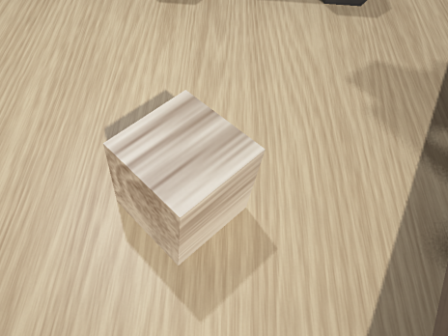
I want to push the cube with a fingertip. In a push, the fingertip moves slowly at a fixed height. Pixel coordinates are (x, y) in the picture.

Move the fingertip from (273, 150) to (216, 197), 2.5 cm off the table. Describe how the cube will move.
It slides, and turns clockwise by about 40° (seen from above).
